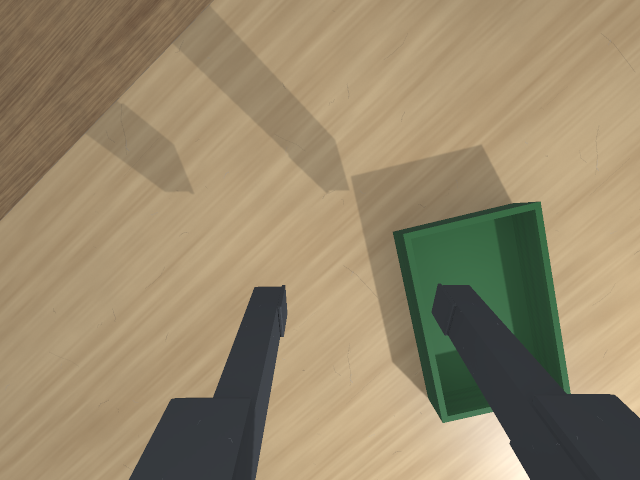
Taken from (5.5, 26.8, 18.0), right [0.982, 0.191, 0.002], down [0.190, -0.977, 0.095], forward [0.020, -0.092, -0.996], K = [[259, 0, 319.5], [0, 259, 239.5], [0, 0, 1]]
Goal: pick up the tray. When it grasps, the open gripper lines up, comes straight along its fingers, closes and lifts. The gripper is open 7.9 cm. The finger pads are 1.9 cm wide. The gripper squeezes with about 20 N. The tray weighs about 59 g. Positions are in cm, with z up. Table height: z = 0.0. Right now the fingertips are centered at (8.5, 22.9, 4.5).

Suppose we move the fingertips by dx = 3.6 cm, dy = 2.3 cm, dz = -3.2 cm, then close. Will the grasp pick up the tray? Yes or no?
Yes

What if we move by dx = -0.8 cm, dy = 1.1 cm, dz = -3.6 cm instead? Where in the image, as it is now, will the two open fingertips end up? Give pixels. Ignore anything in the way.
(284, 263) and (402, 262)

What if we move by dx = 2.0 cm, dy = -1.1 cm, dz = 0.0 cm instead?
(318, 326) and (464, 325)
